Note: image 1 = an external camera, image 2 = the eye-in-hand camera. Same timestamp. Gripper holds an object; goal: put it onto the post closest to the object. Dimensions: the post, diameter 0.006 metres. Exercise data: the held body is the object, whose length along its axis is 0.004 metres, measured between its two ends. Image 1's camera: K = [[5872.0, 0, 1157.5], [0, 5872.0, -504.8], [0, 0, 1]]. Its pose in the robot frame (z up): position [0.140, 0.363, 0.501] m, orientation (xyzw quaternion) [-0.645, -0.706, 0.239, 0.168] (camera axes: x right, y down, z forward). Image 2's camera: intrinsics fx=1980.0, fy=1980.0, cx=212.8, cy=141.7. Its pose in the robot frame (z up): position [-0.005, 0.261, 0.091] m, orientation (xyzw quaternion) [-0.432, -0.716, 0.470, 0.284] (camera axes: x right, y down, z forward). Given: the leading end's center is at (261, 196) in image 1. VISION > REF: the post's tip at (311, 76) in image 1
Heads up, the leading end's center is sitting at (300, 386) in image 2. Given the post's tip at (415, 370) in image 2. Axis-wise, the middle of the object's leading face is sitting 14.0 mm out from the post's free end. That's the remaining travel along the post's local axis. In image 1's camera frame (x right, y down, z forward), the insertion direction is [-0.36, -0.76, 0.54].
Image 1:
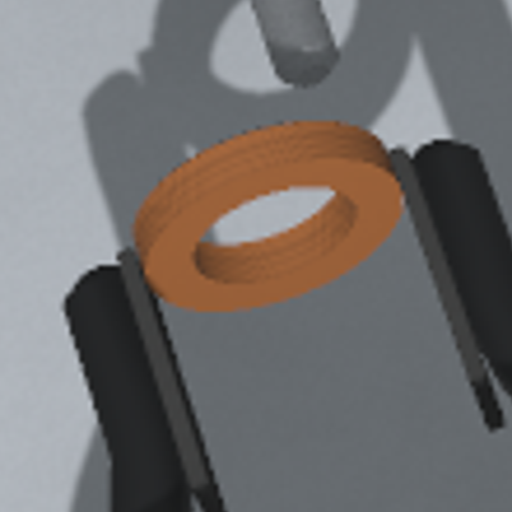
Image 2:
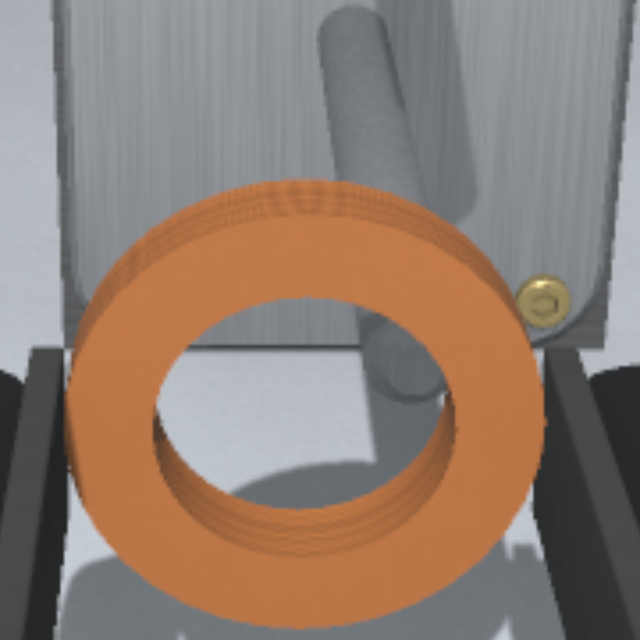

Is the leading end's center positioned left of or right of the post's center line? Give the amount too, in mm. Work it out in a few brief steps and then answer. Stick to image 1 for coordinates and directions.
Leading end at (261, 196), post at (311, 76)
Gap along the axis ≈ 14.0 mm
Pushed straight on, it lands at (217, 68)
Its miss has a component of 86.1 px left
Scale that way ≈ 11.17 px/mm
Offset = 86.1 / 11.17 = 7.7 mm
=> 7.7 mm left
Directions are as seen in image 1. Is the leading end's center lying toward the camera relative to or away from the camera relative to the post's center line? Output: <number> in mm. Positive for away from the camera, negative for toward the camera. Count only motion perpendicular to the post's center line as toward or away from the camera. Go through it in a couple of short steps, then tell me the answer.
Image 1: leading end at (261, 196), post at (311, 76)
Image 2: leading end at (300, 386), post at (415, 370)
Let g be the gap along the axis, d the offset away from image 1's camera, and s the offset to the right in image 1
s ≈ -7.7 mm
In image 1 it looks 8.5 mm out along the axis: 0.86 g + 0.51 d = 8.5
In image 2 it looks -0.2 mm out along the axis: 0.51 g + 0.84 d + 0.2 s = -0.2
Solving: g = 14.0 mm, d = -6.9 mm
=> -6.9
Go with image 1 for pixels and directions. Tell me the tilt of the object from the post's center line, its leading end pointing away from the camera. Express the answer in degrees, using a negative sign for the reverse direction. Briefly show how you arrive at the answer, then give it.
If it were straight, the object would be seen about 60° from end-on
It's seen about 60° from end-on
Its rear end leans 60 - 60 = 0°
=> 0
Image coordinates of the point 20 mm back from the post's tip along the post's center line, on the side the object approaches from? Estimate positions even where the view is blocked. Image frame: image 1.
(375, 257)
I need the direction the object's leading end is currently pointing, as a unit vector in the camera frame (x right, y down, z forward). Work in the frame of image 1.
[-0.37, -0.76, 0.54]
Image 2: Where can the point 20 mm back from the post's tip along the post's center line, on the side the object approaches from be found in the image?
(453, 573)
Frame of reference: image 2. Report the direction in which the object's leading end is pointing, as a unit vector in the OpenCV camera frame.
[0.00, -0.40, 0.92]
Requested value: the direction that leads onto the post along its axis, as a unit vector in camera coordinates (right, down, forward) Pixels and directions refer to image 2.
[0.00, -0.40, 0.92]
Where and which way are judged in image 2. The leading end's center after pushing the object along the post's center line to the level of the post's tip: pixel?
(290, 262)
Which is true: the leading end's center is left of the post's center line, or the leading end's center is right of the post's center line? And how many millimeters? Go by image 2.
6.3 mm left
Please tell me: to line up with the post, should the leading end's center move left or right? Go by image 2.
right
